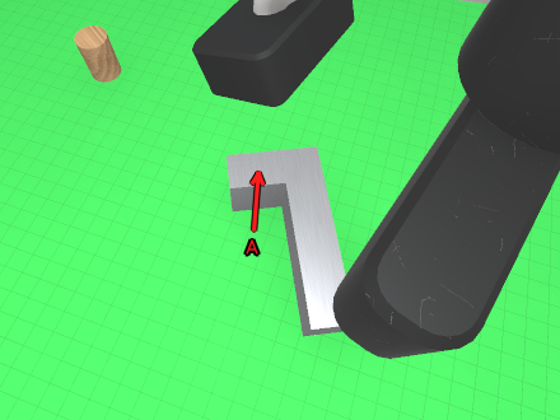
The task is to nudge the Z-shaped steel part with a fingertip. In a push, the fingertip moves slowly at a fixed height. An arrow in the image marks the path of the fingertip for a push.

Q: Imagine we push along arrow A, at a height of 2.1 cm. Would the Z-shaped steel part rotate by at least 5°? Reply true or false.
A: true
